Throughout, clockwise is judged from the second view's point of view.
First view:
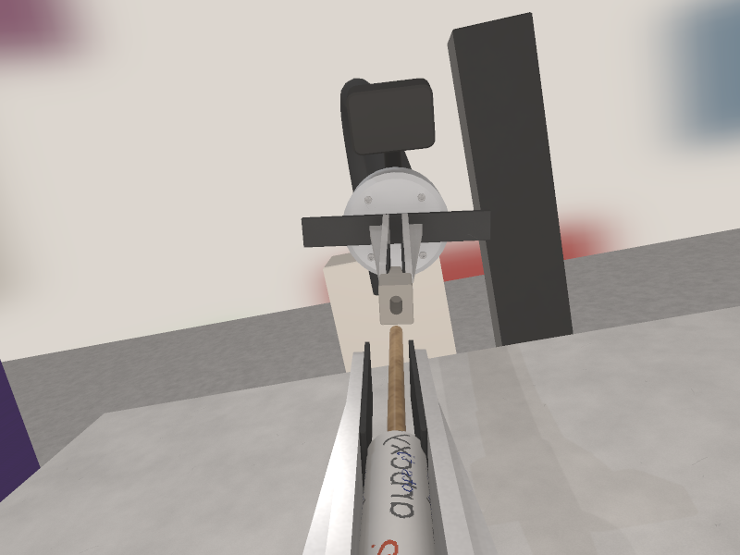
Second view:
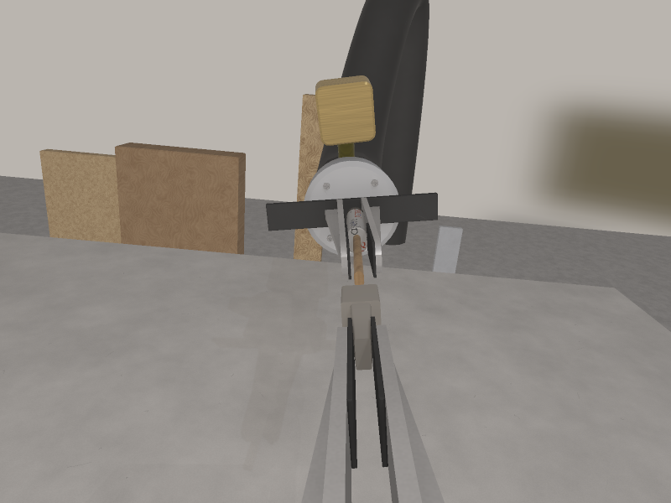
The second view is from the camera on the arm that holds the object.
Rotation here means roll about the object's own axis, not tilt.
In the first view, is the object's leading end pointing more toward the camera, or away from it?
toward
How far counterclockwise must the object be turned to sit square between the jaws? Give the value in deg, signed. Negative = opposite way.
0
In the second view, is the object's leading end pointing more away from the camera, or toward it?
away
